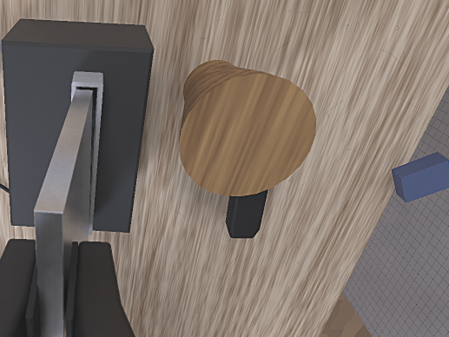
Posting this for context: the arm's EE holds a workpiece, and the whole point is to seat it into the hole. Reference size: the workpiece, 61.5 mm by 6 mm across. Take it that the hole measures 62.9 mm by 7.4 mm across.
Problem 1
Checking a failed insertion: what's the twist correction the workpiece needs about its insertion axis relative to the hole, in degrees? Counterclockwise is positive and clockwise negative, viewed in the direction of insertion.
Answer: -1.8°
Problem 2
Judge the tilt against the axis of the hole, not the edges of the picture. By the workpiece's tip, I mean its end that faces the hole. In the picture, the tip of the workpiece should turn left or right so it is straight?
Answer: left
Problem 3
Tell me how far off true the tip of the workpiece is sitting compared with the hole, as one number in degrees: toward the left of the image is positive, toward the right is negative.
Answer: -3.2°
